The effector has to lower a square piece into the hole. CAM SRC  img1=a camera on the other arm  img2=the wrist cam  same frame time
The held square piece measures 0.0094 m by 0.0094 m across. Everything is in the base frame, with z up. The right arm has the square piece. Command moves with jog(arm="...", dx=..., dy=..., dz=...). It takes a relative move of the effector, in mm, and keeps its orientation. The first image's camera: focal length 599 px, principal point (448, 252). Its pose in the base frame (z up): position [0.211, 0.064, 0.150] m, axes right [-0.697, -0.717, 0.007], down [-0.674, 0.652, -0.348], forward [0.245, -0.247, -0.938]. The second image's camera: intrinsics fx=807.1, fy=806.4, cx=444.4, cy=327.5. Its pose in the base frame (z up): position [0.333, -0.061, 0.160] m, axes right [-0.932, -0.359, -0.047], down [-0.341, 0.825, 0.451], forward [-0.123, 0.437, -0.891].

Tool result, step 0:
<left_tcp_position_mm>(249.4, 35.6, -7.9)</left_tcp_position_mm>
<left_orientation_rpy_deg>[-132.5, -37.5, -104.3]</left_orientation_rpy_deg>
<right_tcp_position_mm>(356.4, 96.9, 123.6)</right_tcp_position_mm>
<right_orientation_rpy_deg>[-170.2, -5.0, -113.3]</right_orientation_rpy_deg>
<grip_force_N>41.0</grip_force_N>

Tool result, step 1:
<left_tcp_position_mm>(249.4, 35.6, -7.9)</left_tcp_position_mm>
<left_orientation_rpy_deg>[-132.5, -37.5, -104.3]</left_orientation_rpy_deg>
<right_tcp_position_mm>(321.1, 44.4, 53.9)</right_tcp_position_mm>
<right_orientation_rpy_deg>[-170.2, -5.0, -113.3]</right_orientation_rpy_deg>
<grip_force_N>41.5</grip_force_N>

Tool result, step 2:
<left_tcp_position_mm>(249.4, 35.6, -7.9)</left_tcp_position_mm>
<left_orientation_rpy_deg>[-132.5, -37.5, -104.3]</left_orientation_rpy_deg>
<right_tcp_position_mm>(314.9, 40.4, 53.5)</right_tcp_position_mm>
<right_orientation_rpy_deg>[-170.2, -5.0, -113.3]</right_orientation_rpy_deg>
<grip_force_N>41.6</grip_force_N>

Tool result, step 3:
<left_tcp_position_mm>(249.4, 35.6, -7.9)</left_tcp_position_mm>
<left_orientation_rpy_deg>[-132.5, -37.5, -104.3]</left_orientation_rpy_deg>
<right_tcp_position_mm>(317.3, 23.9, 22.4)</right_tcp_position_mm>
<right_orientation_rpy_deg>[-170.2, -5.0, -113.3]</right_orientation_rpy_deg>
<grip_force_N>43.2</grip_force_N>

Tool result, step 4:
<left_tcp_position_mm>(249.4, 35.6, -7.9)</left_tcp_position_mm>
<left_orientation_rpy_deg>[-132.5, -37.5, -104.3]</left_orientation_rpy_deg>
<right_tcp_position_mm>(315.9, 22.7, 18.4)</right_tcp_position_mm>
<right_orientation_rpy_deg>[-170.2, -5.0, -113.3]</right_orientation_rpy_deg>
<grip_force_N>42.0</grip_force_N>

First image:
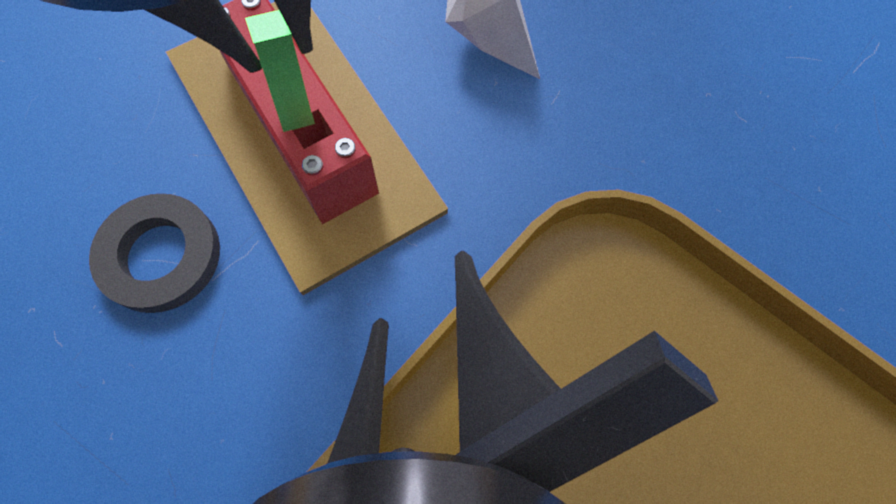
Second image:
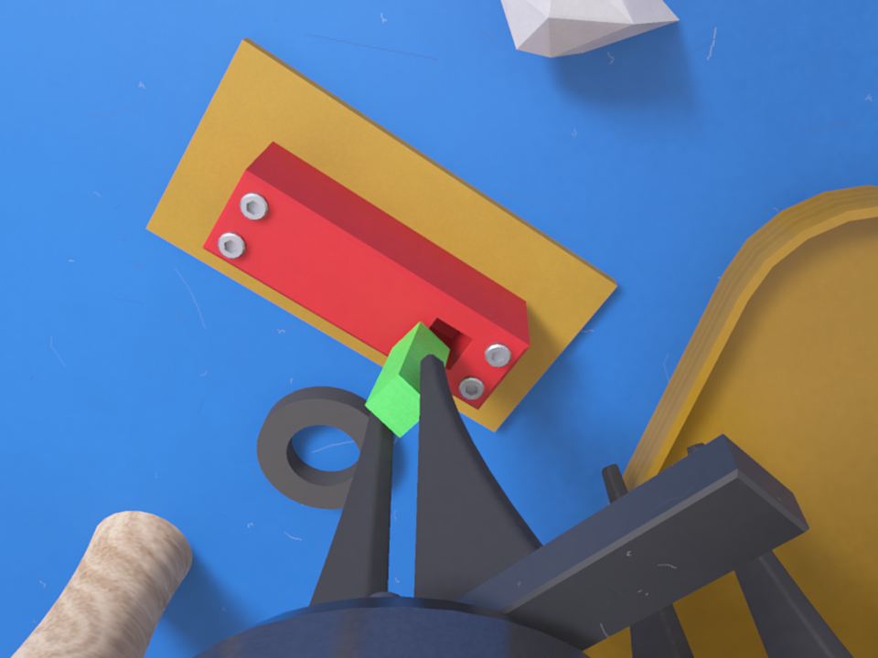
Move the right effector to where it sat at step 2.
jog(arm="right", dx=-1.0, dy=17.7, dz=35.1)
